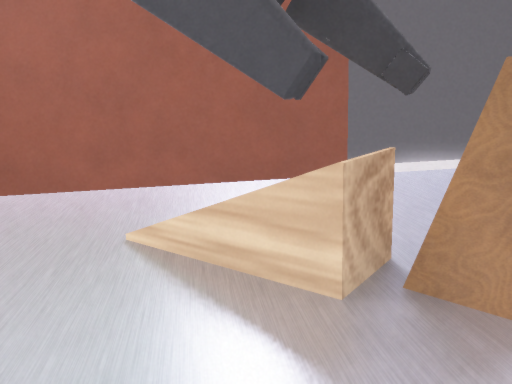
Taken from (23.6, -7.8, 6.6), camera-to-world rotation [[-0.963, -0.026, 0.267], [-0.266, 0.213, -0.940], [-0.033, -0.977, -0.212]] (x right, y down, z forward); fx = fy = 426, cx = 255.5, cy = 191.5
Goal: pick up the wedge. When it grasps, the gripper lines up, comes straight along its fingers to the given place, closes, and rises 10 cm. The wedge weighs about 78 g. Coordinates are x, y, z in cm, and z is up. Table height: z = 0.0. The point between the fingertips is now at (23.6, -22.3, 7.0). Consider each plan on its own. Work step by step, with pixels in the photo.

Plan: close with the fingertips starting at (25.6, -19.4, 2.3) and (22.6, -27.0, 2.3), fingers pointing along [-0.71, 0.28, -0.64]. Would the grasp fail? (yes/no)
Open fingertips: (301, 249) and (397, 195)
Their height above the table: 2.3 cm
Way in: clear.
The fingers overlap it by 2.7 cm from their tips.
Width at the pads: 4.4 cm
Once gripped, the pads press on it head-on.
Weight: about 78 g
Center of mass: (276, 220)
The pads can hold that.
Answer: no

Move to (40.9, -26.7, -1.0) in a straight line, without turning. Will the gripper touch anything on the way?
Path of the gripper's tip: (377, 82) to (55, 243)
Height above the table: 7.0 cm to -1.0 cm
After 15.9 cm, a finger hits the table at (150, 214).
Answer: Yes

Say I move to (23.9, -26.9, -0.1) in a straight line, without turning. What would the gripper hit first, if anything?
Path of the gripper's tip: (377, 82) to (365, 244)
Height above the table: 7.0 cm to -0.1 cm
After 5.0 cm, a finger hits the wedge at (330, 202).
Answer: The wedge
